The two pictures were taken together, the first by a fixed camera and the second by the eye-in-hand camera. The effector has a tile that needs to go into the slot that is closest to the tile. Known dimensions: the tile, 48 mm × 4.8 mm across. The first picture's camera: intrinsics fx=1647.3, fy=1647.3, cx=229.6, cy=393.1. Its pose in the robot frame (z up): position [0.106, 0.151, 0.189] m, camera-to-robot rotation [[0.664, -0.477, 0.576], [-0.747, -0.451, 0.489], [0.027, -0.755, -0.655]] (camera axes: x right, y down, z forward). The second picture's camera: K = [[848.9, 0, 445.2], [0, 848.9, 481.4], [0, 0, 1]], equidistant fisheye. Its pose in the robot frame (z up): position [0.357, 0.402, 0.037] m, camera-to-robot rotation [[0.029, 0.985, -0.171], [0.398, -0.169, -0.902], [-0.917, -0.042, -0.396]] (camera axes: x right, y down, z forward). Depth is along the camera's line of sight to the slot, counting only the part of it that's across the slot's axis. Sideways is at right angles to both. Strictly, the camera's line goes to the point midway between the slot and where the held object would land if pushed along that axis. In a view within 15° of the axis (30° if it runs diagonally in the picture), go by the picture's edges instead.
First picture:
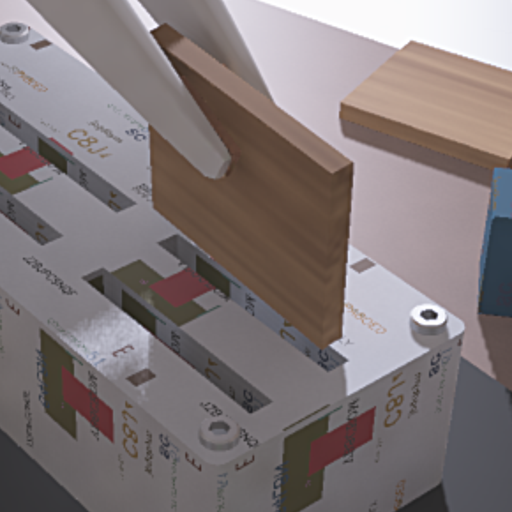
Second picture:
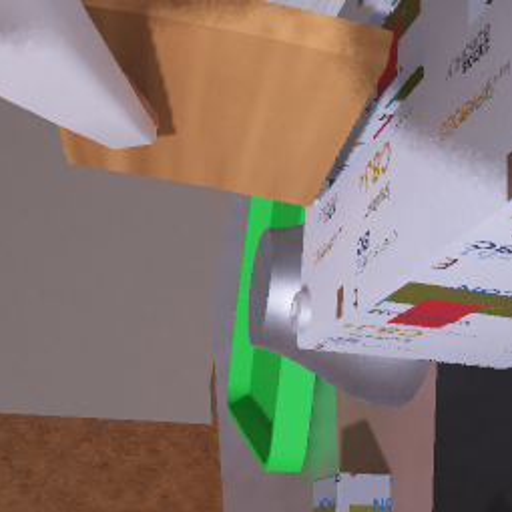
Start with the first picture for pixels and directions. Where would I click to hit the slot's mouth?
(249, 299)
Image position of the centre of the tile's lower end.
(243, 271)
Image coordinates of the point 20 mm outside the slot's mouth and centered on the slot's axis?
(252, 208)
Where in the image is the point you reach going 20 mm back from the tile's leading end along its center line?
(244, 188)
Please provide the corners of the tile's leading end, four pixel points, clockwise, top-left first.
(152, 208), (172, 197), (342, 338), (321, 351)
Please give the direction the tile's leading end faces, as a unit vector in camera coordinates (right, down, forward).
[0.00, 0.66, 0.75]
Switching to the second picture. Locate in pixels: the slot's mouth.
(360, 136)
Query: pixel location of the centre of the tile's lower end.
(344, 134)
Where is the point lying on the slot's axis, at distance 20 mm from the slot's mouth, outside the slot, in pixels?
(221, 115)
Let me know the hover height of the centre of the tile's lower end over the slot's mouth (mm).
3.3
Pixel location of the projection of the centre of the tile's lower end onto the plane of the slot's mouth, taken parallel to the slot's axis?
(368, 138)
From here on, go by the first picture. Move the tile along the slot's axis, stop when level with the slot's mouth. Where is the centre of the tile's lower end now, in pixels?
(243, 285)
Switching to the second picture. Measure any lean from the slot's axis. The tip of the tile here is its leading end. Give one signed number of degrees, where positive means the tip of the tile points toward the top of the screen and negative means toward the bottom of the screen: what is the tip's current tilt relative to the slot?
-3
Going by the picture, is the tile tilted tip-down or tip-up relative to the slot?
tip-down
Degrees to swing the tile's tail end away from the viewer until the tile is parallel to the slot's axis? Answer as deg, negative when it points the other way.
-7
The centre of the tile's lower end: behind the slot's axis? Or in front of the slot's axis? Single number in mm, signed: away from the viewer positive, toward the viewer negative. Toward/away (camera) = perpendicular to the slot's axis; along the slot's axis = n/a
-4.2
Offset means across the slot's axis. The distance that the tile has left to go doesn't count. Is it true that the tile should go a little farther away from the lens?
Yes
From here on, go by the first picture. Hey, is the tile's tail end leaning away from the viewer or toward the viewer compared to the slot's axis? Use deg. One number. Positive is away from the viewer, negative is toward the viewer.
-8
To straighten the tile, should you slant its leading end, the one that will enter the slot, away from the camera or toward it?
toward
